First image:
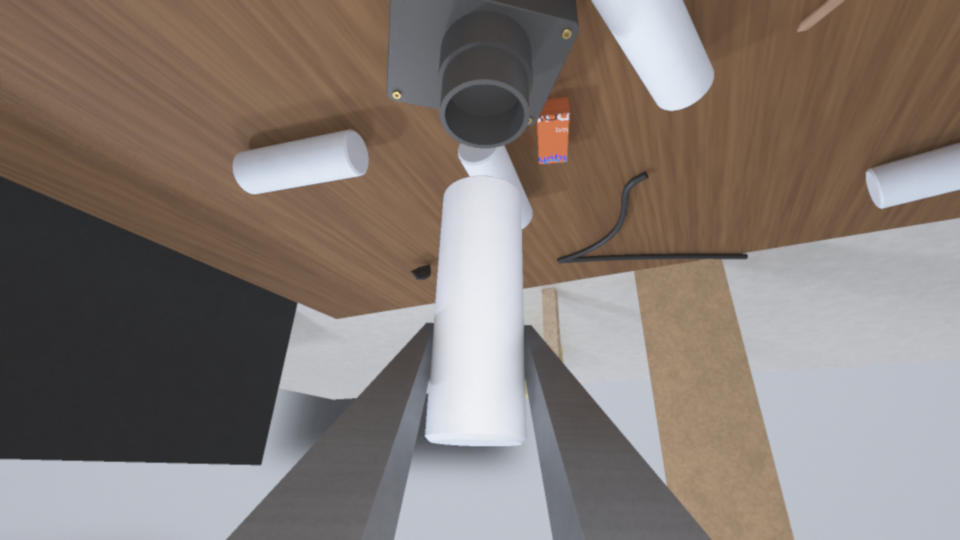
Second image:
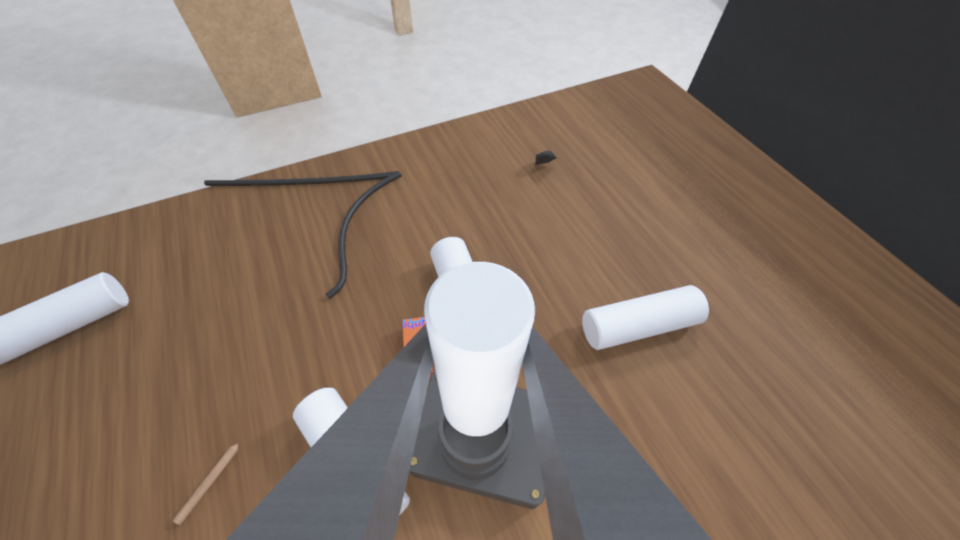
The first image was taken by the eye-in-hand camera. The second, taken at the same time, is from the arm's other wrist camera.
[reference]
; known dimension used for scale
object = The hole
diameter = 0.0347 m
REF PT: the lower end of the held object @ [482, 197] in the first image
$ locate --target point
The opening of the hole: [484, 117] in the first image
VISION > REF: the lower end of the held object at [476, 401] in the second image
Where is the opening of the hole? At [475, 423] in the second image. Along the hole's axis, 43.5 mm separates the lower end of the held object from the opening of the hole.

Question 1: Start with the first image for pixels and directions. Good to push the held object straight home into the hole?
Yes. It's lined up and straight, so push it straight in.
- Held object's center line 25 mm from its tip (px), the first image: [480, 254]
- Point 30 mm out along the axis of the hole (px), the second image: [475, 407]
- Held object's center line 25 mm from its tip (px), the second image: [477, 382]
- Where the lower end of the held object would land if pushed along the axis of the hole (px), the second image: [475, 426]
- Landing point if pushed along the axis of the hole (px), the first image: [484, 114]
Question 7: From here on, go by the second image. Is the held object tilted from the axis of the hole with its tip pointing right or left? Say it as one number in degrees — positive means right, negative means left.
0
